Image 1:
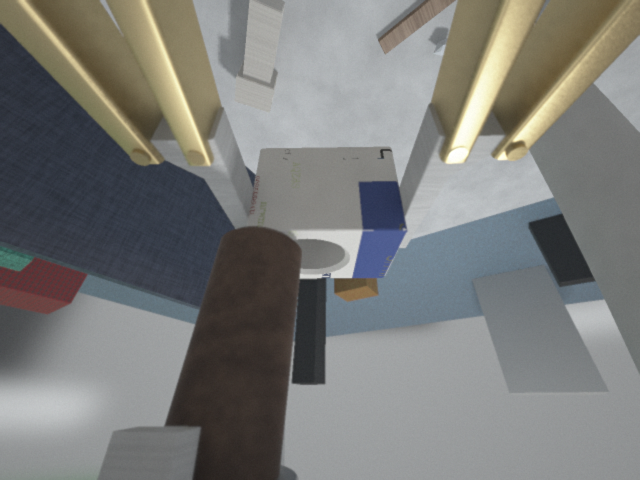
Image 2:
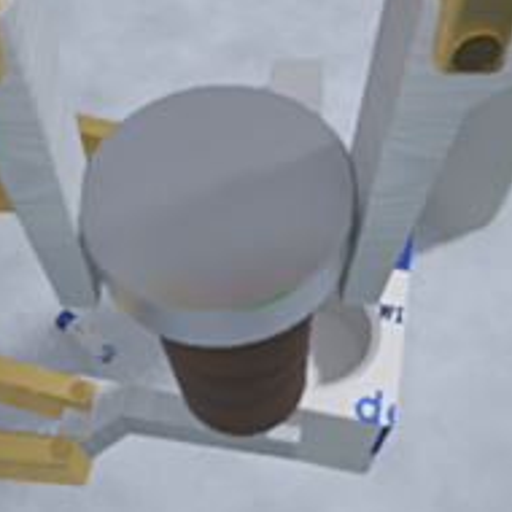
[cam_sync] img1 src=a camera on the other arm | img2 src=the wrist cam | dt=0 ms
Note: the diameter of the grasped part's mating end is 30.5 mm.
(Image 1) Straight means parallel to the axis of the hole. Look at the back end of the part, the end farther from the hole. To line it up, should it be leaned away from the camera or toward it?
Away
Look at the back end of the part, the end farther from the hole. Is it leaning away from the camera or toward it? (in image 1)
Toward it
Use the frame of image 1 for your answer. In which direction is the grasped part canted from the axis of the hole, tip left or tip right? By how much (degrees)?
Right, 3°
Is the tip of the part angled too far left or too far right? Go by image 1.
Too far right
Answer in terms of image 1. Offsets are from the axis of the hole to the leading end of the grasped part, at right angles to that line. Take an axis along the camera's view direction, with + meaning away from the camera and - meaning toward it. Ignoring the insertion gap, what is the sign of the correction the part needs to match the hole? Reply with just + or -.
+
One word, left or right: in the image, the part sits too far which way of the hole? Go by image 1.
left
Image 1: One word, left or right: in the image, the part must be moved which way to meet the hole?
right
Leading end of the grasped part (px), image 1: (263, 245)
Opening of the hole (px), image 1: (309, 259)
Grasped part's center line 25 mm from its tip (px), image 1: (250, 310)
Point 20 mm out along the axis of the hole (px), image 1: (308, 305)
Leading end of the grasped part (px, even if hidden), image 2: (242, 375)
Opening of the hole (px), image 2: (310, 324)
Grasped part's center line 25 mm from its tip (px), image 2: (236, 333)
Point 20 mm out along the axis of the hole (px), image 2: (317, 284)
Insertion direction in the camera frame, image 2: [0.07, 0.52, 0.85]
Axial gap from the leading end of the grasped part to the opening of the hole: 0.9 mm
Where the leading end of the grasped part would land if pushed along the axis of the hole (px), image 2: (242, 377)
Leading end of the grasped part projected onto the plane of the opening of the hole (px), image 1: (263, 243)
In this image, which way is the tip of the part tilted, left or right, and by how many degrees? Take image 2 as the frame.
Right, 2 degrees
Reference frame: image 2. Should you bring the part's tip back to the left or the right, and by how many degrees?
The left, 2°
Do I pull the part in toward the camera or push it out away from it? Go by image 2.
Push it out away from the camera, 15.7 mm.
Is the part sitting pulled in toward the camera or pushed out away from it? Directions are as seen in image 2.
Pulled in toward the camera, 15.7 mm.
